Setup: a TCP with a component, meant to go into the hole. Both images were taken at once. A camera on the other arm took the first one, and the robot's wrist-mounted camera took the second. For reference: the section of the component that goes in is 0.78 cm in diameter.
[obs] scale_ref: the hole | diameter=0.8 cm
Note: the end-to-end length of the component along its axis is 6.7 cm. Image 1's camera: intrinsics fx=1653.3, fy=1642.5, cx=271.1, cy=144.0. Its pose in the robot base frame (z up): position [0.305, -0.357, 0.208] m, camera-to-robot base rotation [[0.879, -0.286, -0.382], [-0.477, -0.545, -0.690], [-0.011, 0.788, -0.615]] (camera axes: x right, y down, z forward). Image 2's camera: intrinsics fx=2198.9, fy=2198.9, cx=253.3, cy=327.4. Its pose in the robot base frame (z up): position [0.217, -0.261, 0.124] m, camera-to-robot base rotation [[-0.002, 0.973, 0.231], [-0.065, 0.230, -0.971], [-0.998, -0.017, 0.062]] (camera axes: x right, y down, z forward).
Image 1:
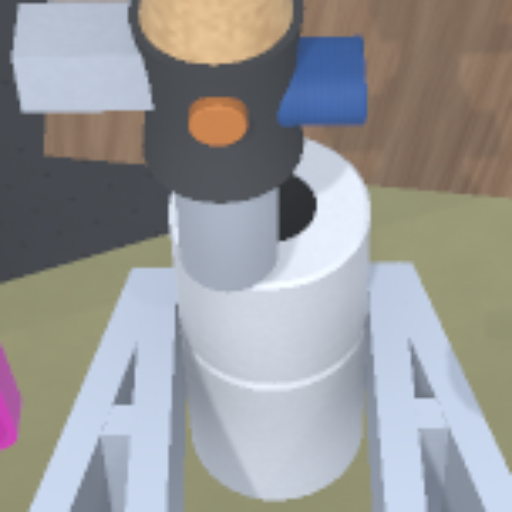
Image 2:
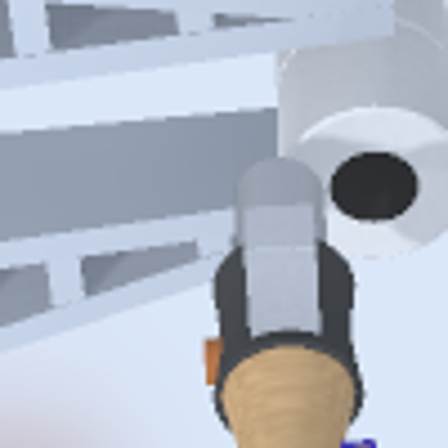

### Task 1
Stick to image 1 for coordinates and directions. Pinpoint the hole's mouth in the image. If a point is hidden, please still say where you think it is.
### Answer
(269, 205)
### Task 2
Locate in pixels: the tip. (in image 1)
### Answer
(229, 255)
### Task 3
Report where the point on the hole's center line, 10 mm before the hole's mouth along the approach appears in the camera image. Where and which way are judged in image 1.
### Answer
(266, 125)
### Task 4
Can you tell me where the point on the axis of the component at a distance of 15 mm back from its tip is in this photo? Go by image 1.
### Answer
(222, 125)
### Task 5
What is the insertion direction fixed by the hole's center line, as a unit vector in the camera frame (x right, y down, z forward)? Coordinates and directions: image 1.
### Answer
[0.02, 0.66, 0.75]
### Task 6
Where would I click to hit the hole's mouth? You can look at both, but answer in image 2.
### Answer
(374, 187)
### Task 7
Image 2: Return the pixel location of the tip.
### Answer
(279, 191)
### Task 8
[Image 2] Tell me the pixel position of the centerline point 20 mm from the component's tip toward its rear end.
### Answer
(286, 342)
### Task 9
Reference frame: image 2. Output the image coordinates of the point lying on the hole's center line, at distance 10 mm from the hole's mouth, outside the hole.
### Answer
(380, 257)
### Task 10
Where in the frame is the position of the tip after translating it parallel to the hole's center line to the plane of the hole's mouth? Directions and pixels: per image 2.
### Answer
(278, 163)
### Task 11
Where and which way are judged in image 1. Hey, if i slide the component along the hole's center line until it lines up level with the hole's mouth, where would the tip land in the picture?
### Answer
(231, 286)
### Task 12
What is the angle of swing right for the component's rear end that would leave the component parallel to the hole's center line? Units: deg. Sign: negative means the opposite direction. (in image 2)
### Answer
-1
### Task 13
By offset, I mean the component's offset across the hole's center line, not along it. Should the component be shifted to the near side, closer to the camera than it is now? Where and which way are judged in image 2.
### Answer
No
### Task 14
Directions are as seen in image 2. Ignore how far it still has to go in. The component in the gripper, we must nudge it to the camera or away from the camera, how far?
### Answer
Away from the camera, 3.2 mm.
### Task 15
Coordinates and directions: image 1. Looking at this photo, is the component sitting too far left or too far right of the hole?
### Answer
It's sitting too far left.
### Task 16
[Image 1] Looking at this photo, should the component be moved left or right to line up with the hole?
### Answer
It should be moved right.
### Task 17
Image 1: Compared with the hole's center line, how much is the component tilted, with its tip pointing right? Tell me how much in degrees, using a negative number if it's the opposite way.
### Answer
0
